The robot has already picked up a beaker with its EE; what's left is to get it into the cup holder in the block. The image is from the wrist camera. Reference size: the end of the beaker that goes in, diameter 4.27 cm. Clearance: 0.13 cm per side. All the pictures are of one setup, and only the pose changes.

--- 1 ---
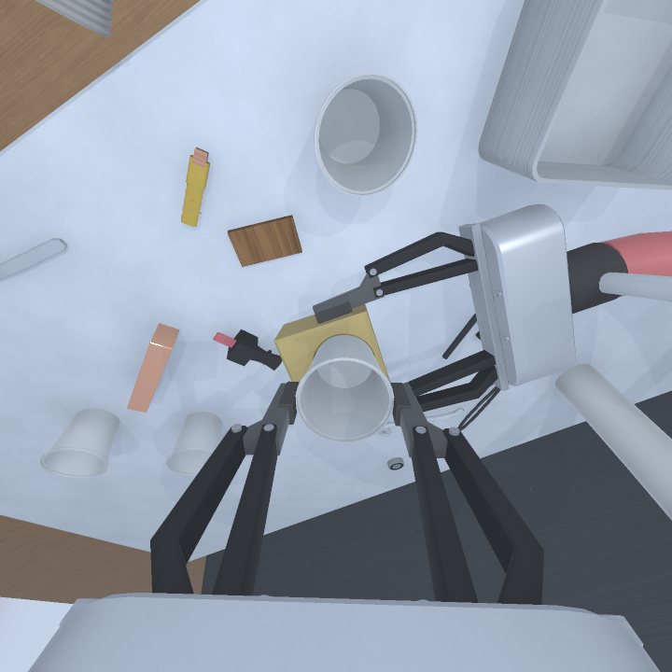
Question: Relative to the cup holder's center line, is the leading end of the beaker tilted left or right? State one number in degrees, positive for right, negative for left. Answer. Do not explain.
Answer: 0
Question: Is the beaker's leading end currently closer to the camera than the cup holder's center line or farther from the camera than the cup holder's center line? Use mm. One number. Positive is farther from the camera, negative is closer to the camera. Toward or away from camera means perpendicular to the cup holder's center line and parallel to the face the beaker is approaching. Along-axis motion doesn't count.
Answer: -0.4
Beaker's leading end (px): (344, 362)

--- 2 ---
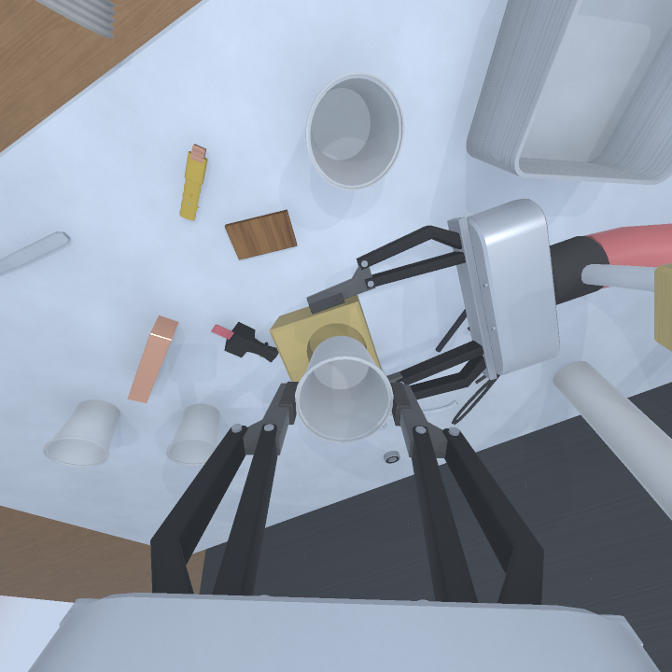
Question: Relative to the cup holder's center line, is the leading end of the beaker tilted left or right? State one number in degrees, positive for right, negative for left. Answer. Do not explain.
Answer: -3
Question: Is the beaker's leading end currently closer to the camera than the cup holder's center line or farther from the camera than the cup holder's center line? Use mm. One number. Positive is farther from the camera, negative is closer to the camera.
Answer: 4.4
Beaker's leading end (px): (340, 363)

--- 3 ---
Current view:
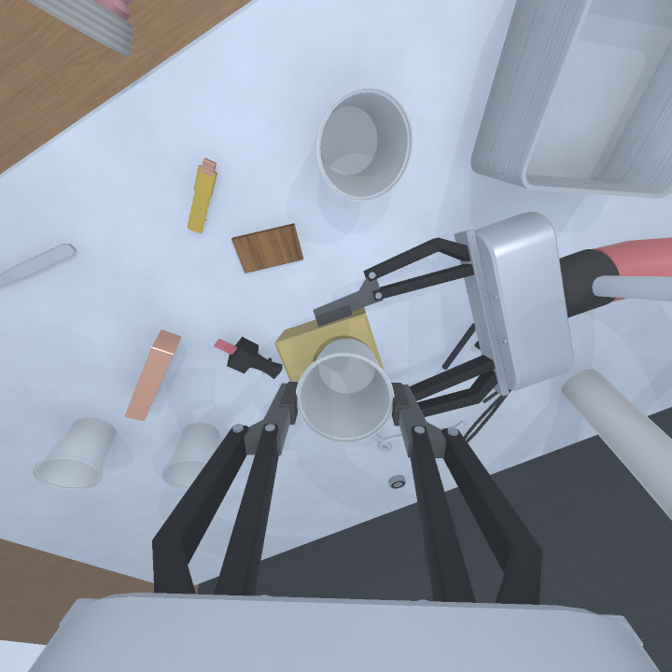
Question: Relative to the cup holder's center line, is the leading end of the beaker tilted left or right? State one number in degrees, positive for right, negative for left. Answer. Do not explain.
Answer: 2
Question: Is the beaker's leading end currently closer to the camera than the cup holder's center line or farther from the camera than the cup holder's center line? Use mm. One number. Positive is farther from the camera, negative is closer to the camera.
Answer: 0.9
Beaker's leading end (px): (346, 367)

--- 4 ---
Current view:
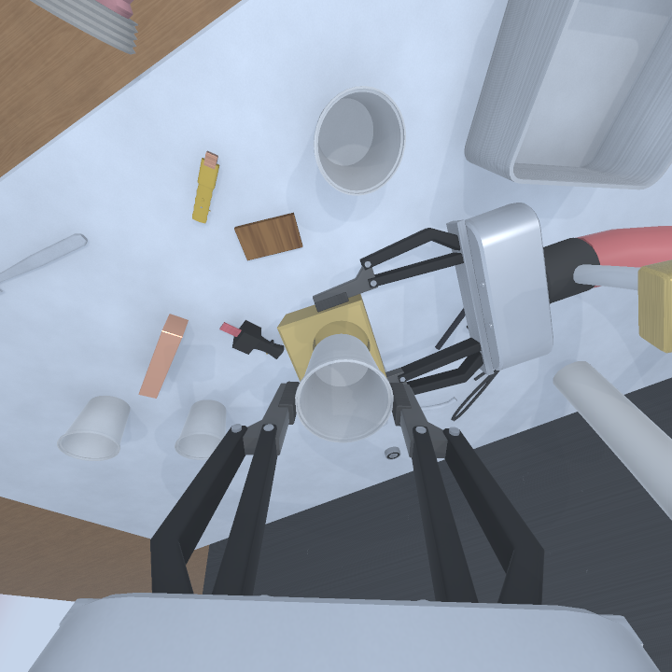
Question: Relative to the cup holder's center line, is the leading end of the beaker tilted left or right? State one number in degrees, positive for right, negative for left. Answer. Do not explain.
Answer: -3
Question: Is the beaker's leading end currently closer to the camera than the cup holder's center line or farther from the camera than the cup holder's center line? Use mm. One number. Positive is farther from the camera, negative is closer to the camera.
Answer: 0.9
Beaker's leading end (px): (340, 361)

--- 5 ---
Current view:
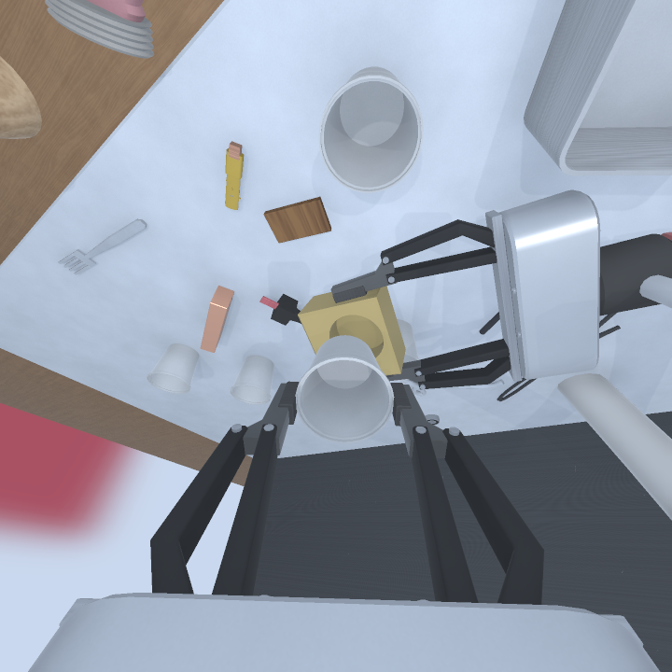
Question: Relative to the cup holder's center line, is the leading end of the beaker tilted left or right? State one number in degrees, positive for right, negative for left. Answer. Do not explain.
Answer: -10
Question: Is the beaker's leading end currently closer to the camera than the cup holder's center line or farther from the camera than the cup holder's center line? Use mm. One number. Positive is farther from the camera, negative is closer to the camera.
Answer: -0.8
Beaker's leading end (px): (344, 363)

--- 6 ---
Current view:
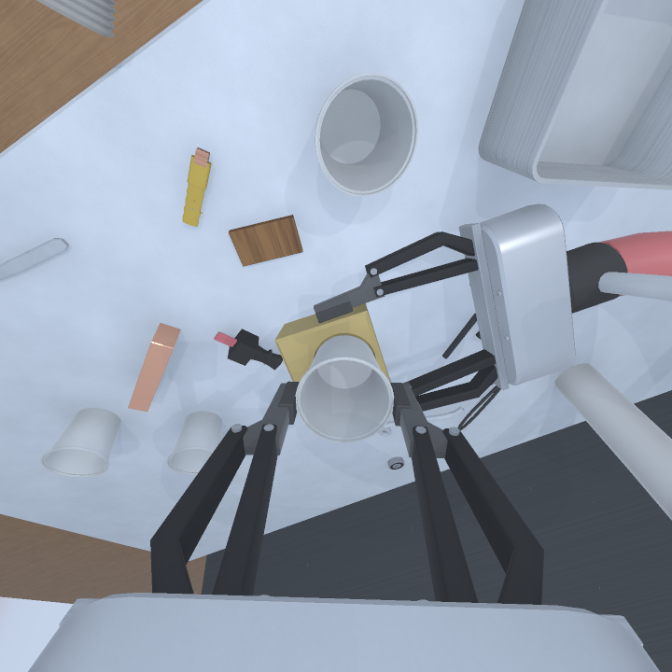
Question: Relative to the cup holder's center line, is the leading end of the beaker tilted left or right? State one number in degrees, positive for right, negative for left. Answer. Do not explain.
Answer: 0
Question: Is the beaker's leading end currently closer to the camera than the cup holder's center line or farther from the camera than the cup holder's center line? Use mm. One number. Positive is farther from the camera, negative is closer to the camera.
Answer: 0.0
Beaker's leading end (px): (344, 363)

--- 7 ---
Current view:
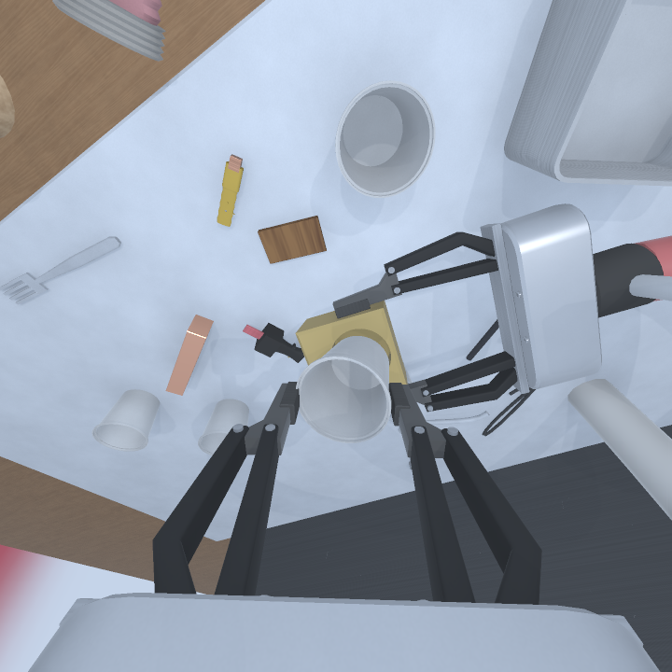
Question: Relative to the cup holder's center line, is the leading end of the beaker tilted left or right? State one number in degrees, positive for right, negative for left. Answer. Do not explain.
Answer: 7
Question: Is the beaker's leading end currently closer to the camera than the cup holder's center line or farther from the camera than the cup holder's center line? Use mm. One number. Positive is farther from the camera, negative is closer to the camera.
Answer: -0.1
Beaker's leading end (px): (359, 363)

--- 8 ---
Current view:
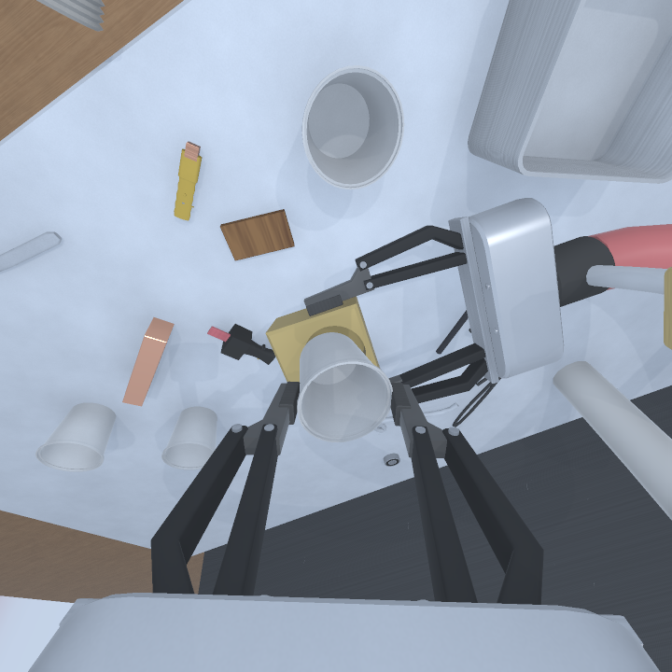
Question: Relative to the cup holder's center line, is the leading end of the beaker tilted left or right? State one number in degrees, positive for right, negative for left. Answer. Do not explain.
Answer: -14
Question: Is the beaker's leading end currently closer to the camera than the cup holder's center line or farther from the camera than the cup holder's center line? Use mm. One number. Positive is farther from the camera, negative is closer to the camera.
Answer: 1.3
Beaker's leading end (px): (329, 359)
